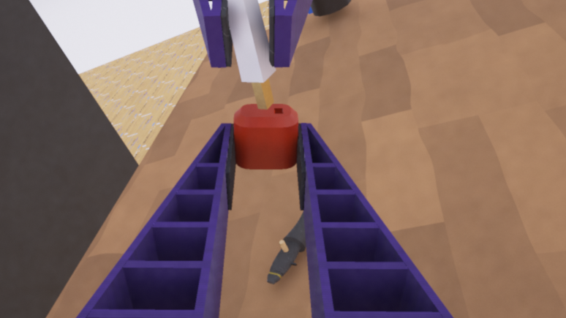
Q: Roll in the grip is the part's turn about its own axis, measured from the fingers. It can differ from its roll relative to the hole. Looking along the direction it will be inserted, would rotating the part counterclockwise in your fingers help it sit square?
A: Yes
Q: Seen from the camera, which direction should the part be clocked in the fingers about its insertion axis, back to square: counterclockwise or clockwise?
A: counterclockwise
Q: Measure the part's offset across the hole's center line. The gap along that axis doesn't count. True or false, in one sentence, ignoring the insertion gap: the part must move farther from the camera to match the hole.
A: True, it must move farther from the camera.
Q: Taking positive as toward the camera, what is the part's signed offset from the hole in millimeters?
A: +38.9 mm
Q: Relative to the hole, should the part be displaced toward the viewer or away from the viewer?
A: Away from the viewer
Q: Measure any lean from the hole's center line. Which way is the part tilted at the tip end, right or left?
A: Right
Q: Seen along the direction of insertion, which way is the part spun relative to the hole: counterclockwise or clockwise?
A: It's spun clockwise.
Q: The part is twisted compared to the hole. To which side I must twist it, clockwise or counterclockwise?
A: Counterclockwise
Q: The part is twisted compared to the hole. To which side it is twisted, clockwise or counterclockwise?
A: Clockwise
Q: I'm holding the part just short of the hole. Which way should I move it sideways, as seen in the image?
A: Right.
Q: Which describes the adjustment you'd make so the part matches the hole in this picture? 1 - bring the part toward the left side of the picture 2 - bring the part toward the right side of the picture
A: 2
